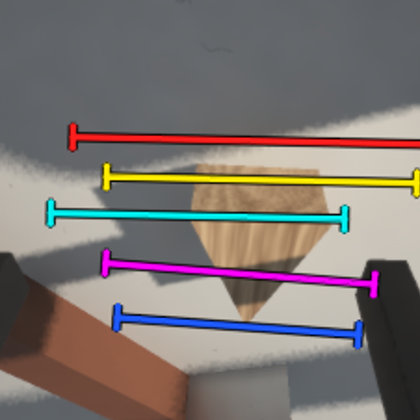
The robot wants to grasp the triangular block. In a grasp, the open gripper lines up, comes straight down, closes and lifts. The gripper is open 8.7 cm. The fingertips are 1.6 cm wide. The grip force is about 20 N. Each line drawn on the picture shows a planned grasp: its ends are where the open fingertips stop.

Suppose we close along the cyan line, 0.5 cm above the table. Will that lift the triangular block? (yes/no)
yes
